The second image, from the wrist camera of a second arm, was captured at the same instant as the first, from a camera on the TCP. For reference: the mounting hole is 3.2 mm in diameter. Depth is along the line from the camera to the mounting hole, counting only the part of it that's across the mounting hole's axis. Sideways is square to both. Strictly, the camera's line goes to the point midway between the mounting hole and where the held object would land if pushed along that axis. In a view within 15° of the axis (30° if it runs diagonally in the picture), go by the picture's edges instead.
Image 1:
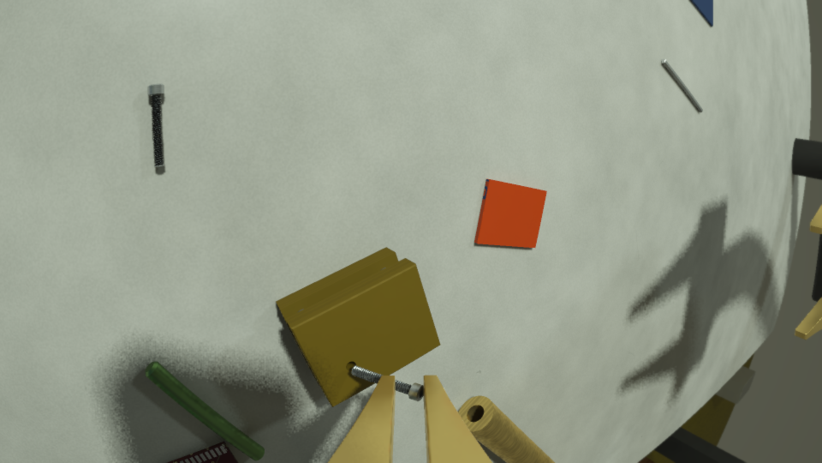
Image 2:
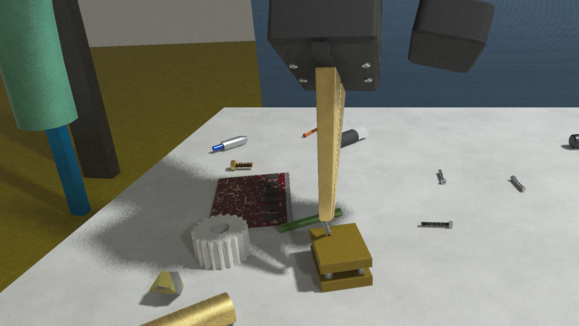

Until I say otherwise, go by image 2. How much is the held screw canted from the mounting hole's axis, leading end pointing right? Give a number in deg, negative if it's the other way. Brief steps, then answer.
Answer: Leading end at (328, 231)
10 mm back along its center line: (325, 225)
If it were straight, that would be at (327, 218)
The difference has a component of 1.8 px left
At about 1.63 px/mm, that's 1.8 / 1.63 = 1.1 mm
Its rear end leans asin(1.1 / 10) = 6° that way, so its leading end points right
So: 6

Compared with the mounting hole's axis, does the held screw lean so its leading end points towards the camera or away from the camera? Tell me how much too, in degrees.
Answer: away, 33 deg

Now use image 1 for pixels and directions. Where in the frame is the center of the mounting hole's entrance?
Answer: (351, 366)

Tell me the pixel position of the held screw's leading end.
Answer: (354, 370)

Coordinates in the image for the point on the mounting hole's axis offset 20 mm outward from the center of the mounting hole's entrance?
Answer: (380, 403)

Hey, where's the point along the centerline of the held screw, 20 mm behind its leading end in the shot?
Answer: (416, 392)

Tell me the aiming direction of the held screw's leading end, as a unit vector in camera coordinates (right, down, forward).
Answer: [-0.88, -0.15, 0.45]

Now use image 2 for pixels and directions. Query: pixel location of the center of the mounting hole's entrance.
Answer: (328, 235)

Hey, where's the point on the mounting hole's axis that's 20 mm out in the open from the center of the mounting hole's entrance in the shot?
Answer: (326, 207)

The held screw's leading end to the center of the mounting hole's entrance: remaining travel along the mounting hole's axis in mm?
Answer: 2.4 mm

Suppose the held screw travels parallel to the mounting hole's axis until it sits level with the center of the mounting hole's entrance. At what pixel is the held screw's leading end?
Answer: (328, 235)

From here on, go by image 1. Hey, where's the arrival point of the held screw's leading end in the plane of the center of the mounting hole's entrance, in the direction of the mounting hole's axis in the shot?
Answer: (351, 366)
